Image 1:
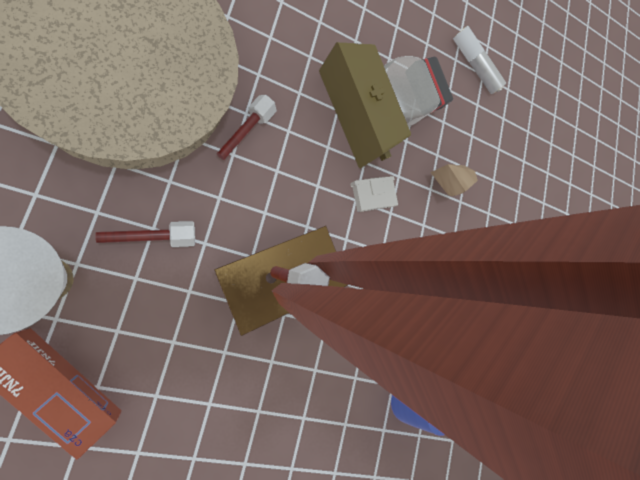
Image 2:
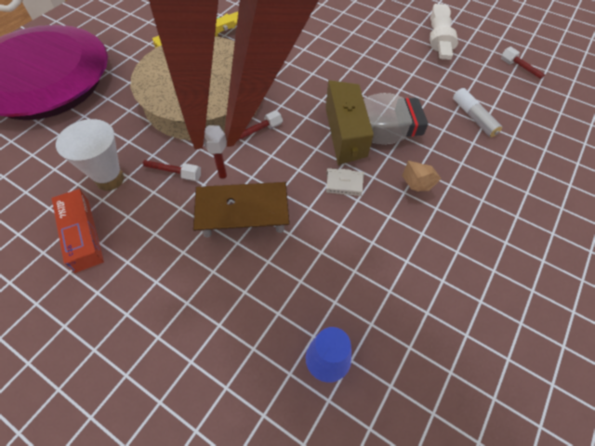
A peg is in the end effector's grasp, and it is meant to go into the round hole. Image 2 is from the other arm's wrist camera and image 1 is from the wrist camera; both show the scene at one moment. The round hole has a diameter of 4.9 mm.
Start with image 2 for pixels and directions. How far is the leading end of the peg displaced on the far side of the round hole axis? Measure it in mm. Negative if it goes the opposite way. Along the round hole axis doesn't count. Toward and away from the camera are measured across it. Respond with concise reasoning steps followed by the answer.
Image 2: leading end at (222, 175), round hole at (230, 201)
Image 1: leading end at (276, 272), round hole at (271, 277)
Let g be the gap along the axis, d the offset away from image 2's camera, and s the offset to the right in image 2
s ≈ -1.2 mm
In image 2 it looks 14.9 mm out along the axis: 0.59 g + 0.81 d = 14.9
In image 1 it looks -2.2 mm across the axis (down is positive): -0.85 d - 0.53 s = -2.2
Solving: g = 20.7 mm, d = 3.3 mm
Final answer: +3.3

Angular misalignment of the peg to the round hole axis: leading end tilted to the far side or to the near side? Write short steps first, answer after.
If it were straight, the peg would be seen about 40° from end-on
It's seen about 32° from end-on
Its back end leans 40 - 32 = 8° to the near side, so its leading end points to the far side
Final answer: Far side

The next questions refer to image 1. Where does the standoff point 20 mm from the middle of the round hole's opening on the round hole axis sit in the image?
(282, 277)

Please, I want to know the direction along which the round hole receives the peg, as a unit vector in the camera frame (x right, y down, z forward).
[-0.35, 0.10, 0.93]

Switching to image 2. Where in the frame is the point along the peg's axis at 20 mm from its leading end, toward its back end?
(217, 154)

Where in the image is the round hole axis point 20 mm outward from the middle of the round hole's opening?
(226, 180)

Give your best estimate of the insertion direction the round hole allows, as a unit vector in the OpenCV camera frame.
[-0.02, 0.53, 0.85]

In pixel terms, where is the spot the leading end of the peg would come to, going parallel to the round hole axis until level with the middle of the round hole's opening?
(227, 197)

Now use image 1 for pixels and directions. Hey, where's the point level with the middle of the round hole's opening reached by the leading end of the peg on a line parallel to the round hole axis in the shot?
(265, 273)
